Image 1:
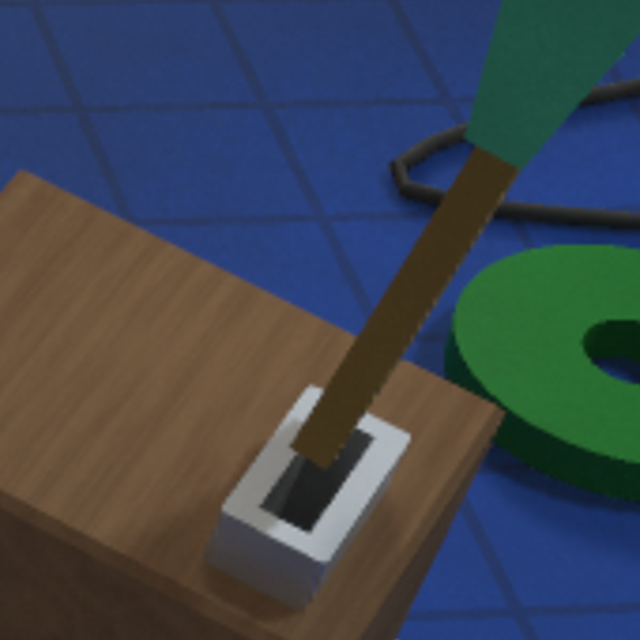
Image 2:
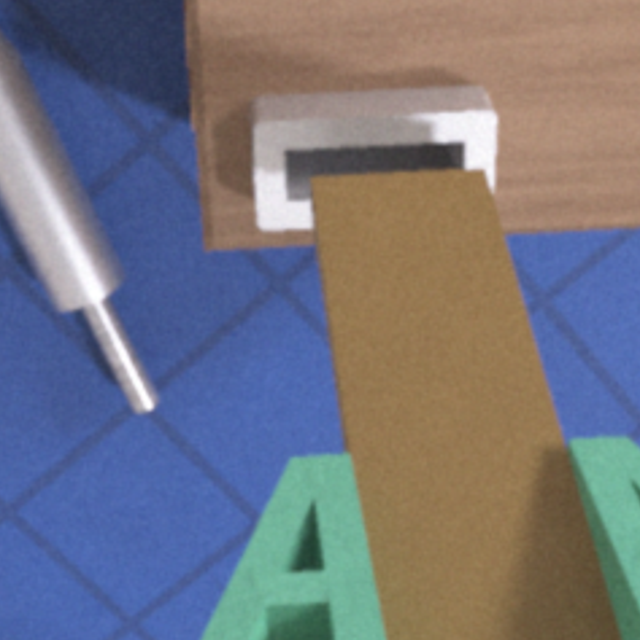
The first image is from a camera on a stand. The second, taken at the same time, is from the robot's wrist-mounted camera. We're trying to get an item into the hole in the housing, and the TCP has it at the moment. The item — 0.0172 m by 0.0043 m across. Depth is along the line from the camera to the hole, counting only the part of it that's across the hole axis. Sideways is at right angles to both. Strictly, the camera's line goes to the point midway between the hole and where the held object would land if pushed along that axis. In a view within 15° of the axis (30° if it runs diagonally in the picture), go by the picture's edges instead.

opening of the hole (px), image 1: [317, 472]
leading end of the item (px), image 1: [338, 414]
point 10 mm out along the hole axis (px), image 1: [350, 399]
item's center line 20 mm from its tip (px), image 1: [425, 276]
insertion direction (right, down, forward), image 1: [-0.16, 0.71, 0.69]
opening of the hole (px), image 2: [375, 171]
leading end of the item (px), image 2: [397, 190]
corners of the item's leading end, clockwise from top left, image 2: [310, 176], [484, 166], [482, 205], [311, 214]
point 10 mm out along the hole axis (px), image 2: [386, 213]
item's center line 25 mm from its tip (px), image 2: [428, 335]
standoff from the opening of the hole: 6.5 mm
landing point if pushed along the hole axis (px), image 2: [390, 164]
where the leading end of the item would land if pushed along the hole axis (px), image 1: [317, 461]
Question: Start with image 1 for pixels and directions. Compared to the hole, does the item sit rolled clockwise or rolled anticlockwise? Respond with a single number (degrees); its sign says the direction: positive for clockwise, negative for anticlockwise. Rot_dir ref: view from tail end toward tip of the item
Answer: 0
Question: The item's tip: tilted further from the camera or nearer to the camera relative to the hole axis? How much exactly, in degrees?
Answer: further, 1°
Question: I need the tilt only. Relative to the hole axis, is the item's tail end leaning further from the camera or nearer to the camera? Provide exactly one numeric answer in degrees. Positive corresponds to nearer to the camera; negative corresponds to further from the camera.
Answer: +1
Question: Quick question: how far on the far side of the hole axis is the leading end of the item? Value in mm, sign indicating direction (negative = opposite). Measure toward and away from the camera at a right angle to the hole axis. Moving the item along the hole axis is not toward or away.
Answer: +1.6
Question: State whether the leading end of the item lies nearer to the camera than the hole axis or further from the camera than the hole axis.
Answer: further
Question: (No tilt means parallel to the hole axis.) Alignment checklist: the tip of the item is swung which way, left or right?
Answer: left
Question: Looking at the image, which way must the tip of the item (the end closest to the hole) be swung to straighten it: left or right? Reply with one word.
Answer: right
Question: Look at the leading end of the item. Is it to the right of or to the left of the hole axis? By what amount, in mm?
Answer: left, 0.5 mm
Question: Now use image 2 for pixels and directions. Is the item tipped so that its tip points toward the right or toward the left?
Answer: Its tip points toward the right.
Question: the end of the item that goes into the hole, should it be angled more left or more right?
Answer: left
